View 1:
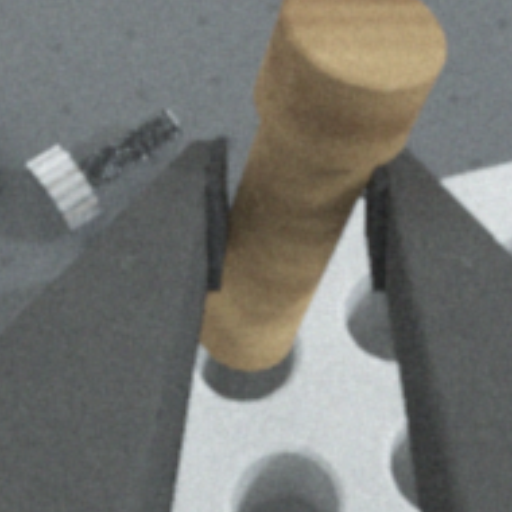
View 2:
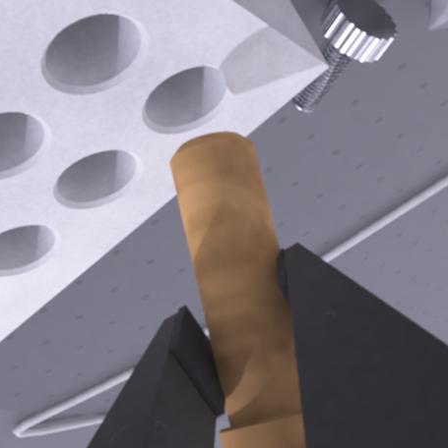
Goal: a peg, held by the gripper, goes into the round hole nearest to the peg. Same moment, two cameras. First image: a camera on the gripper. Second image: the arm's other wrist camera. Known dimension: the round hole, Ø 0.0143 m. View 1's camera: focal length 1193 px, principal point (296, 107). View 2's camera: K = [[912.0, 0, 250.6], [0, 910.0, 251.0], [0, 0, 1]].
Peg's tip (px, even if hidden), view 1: (241, 332)
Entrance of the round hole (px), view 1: (245, 350)
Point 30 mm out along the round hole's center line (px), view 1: (235, 260)
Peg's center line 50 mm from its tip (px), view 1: (349, 65)
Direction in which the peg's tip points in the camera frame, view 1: [-0.25, 0.68, 0.69]
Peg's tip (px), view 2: (209, 143)
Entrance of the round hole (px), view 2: (188, 101)
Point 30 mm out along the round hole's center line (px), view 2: (263, 251)
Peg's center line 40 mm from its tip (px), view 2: (269, 395)
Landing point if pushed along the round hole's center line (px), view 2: (186, 97)
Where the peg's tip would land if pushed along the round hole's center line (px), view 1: (243, 358)
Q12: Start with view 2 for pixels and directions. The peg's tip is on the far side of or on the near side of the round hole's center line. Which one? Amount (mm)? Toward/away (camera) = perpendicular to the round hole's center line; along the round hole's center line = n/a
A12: Near side, 1 mm
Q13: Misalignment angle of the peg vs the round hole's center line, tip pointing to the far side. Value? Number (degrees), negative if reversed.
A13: -15
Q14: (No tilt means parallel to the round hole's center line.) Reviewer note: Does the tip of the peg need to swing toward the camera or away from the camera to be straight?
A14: The tip needs to swing 15° away from the camera.
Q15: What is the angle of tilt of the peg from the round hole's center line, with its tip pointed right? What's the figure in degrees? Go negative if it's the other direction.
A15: 12
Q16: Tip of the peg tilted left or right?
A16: Right
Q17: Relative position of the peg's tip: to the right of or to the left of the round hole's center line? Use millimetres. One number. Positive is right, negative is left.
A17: 0
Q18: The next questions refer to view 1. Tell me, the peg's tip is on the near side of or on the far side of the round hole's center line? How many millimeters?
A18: Near side, 1 mm
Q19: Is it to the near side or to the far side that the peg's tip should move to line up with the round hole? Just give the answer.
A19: Far side
